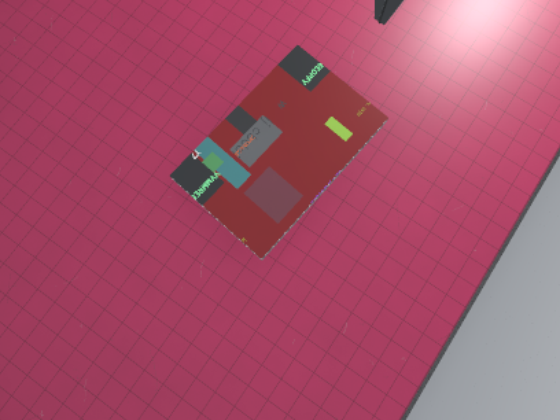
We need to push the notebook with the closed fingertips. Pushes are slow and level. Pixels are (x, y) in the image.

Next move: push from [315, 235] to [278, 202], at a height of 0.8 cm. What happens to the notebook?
It slides, and turns clockwise by about 10° (seen from above).
